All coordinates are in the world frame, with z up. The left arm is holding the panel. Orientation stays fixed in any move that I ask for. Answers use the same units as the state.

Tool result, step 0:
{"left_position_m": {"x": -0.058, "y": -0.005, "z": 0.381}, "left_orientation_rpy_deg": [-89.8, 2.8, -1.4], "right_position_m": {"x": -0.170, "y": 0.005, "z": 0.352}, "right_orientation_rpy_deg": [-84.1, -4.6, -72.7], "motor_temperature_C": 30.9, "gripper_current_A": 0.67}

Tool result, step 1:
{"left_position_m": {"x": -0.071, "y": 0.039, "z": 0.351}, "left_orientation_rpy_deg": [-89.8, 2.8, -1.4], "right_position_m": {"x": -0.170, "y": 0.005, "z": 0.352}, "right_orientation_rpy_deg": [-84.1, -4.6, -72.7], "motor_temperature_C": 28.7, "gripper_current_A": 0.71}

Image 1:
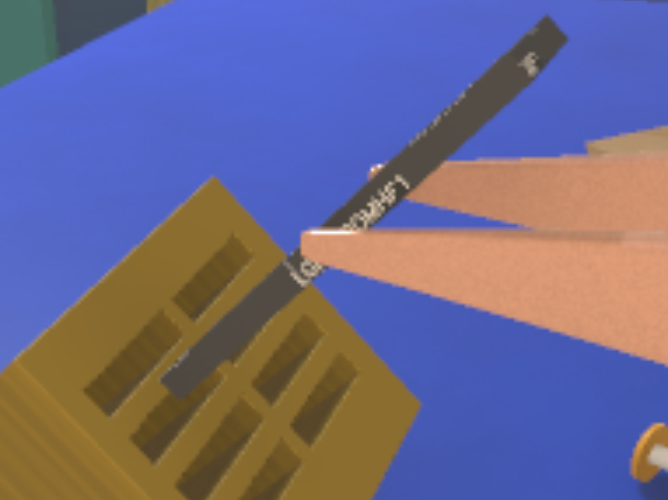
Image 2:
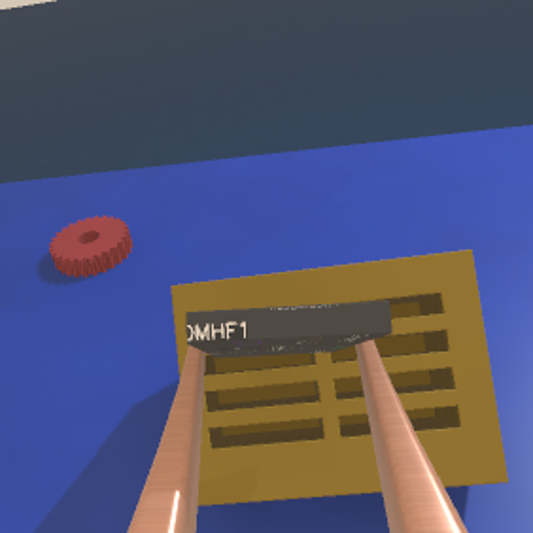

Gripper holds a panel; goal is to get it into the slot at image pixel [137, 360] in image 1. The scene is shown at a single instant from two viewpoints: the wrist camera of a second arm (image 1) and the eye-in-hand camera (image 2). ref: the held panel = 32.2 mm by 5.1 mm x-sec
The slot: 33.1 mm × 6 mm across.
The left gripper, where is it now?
{"x": -0.071, "y": 0.039, "z": 0.351}
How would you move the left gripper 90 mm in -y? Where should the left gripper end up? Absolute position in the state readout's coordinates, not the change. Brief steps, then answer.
Now at {"x": -0.071, "y": 0.039, "z": 0.351}
Move by {"x": 0.000, "y": -0.090, "z": 0.000}
x: -0.071 + 0.000 = -0.071
y: 0.039 - 0.090 = -0.051
z: 0.351 + 0.000 = 0.351
=> {"x": -0.071, "y": -0.051, "z": 0.351}
